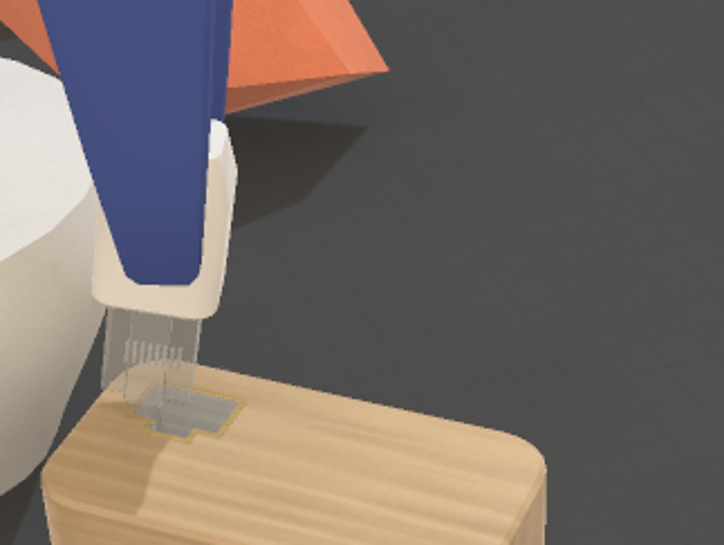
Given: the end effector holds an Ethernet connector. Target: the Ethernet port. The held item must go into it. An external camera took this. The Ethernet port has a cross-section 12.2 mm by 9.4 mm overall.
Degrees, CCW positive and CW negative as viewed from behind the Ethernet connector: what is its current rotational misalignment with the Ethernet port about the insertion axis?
18.2°

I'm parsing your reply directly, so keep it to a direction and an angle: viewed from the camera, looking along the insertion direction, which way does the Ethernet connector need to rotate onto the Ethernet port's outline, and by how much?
clockwise 18.2°

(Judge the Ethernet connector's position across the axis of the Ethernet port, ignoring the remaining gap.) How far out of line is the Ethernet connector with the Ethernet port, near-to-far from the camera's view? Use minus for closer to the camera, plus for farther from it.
+2.6 mm

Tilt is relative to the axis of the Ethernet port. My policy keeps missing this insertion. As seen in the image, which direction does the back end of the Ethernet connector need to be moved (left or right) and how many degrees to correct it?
Left, 10.5 degrees

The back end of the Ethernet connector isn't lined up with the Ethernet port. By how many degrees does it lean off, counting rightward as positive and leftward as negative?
+10.5°

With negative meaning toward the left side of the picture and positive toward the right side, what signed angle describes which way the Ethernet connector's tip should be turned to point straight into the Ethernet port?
+10.5°

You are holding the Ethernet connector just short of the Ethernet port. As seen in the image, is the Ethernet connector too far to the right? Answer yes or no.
No

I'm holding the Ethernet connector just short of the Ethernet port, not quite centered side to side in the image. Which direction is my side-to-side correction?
Rightward.

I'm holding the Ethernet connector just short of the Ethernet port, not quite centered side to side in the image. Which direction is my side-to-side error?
Leftward.
